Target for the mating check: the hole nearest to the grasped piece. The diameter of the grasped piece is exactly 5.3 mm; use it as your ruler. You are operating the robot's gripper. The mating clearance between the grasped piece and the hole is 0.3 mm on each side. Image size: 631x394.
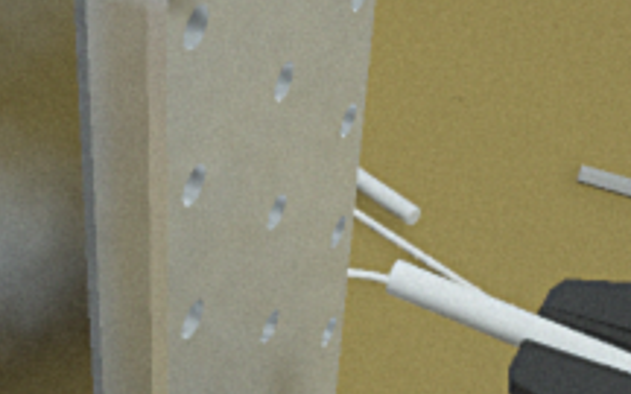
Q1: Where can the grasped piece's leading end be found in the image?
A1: (393, 276)
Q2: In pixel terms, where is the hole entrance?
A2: (276, 211)
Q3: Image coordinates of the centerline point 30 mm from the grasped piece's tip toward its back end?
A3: (592, 358)
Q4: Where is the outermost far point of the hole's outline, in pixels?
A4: (282, 214)
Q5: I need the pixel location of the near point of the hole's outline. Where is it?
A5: (271, 209)
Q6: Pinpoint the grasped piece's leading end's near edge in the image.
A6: (389, 275)
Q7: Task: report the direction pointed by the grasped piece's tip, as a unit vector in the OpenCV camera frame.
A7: [-0.84, -0.30, 0.46]
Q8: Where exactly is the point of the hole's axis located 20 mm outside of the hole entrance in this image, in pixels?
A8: (396, 260)
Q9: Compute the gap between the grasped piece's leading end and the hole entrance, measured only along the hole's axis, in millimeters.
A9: 19.8 mm
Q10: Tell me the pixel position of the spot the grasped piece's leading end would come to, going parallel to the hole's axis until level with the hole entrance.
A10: (275, 228)
